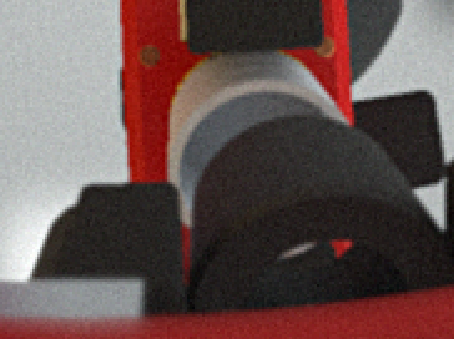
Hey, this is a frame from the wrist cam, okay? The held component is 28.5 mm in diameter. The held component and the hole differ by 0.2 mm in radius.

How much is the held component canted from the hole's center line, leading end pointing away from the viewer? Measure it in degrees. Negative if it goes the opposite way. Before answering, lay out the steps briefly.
If it were straight, the held component would be seen about 25° from end-on
It's seen about 23° from end-on
Its rear end leans 25 - 23 = 2° toward the viewer, so its leading end points away from the viewer
So: +2
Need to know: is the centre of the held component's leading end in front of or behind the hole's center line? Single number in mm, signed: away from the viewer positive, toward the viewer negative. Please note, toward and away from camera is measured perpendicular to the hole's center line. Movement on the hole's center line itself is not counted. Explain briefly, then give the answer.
Leading end at x=298, y=215, hole at x=265, y=173
Gap along the axis ≈ 26.5 mm
Pushed straight in, it lands at x=274, y=154
Its miss has a component of 15.0 px toward the viewer
Scale that way ≈ 5.56 px/mm
Offset = 15.0 / 5.56 = 2.7 mm
So: -2.7
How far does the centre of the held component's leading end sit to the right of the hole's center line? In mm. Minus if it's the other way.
+2.5
